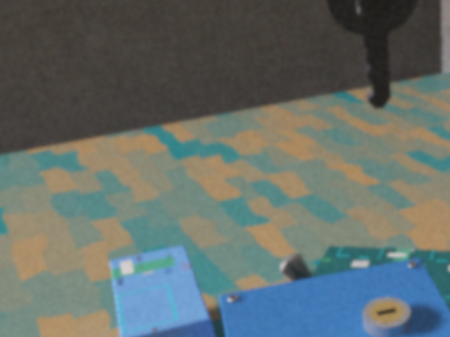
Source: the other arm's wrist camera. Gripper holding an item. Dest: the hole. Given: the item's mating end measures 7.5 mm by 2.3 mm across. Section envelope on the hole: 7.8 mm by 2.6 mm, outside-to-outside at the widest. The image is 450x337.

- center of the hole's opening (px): [386, 311]
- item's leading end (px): [378, 107]
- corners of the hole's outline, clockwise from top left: [376, 311], [395, 308], [396, 311], [378, 315]
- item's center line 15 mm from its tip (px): [375, 57]
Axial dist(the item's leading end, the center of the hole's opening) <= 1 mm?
no
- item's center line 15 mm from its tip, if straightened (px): [376, 56]
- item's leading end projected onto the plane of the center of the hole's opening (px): [388, 312]
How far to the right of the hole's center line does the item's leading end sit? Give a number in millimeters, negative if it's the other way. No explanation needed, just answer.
0.5
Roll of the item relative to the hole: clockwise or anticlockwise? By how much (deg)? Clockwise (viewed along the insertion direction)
Can't tell exactly from this view: somewhere between 20° clockwise and 13° anticlockwise. I'd look again from closer, or from another side.
